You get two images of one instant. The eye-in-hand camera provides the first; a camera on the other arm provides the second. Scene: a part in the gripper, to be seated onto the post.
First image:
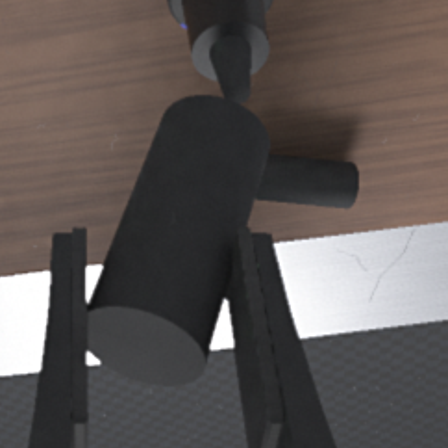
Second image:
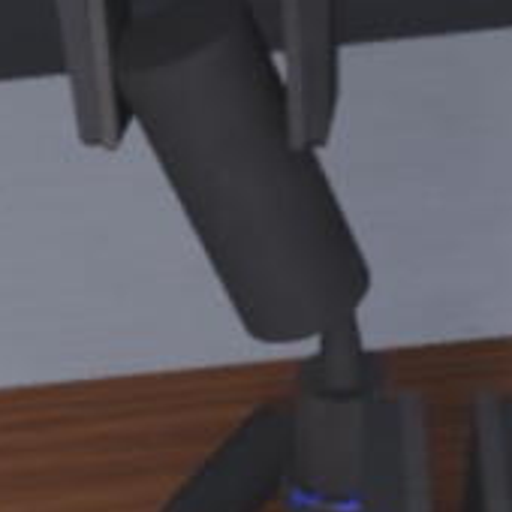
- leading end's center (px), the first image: (214, 135)
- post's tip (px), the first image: (237, 94)
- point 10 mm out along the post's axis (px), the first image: (244, 144)
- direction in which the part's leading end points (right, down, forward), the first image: [0.33, -0.72, 0.61]
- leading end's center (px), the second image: (307, 300)
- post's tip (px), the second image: (338, 310)
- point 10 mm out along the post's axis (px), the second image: (335, 238)
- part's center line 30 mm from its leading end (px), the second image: (201, 83)
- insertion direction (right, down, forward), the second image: [0.05, 0.83, 0.56]
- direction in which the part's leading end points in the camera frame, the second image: [0.38, 0.76, 0.53]
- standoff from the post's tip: 4.1 mm
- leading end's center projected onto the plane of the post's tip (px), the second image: (309, 329)
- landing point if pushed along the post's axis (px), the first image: (212, 115)
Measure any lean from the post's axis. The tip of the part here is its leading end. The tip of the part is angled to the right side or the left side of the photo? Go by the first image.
It is angled to the right side.
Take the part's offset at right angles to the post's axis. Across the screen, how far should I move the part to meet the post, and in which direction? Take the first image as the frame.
3.9 mm to the right
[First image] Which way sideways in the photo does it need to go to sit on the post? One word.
right
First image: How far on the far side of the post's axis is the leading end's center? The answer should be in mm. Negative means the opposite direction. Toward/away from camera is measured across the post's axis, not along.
3.4
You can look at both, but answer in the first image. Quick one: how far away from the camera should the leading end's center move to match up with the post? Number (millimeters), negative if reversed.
-3.4
